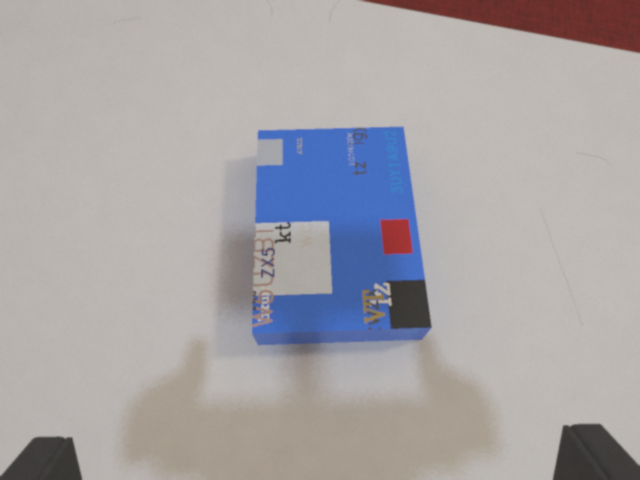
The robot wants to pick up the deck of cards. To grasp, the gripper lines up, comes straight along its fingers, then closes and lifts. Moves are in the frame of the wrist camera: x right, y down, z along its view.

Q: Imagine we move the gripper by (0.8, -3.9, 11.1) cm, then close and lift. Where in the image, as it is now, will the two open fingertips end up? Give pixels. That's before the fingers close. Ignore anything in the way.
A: (241, 237) and (440, 234)

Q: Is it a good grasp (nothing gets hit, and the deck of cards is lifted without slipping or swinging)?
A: No.

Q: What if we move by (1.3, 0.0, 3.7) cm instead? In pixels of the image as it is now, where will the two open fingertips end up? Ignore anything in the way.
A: (211, 393) and (534, 386)
